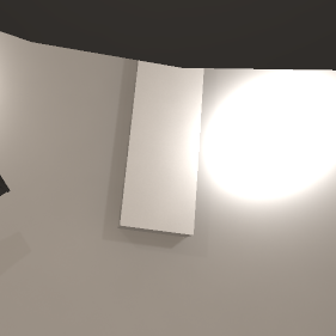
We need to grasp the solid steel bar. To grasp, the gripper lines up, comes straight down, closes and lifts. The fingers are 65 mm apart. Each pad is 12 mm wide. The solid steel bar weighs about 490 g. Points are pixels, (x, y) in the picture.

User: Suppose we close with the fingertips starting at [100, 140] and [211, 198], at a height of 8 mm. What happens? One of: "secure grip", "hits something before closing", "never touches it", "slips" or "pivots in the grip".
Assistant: pivots in the grip
